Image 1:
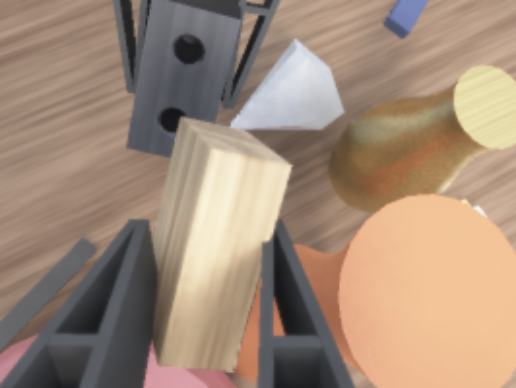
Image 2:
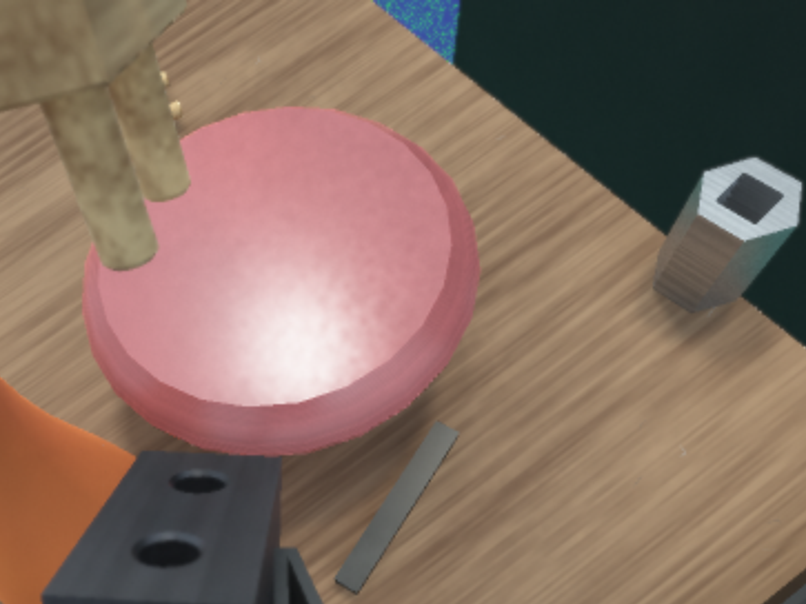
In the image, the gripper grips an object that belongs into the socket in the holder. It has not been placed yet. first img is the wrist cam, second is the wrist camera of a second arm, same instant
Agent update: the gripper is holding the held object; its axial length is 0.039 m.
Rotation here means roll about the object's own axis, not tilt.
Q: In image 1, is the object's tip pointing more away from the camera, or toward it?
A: away

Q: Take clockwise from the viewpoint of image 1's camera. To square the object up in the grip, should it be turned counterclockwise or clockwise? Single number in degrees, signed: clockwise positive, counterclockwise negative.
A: -15.8

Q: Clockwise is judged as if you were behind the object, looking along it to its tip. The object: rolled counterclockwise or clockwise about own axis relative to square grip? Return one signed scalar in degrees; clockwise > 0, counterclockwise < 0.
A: 15.8

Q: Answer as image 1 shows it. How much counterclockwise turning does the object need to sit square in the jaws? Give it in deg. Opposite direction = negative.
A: 15.8
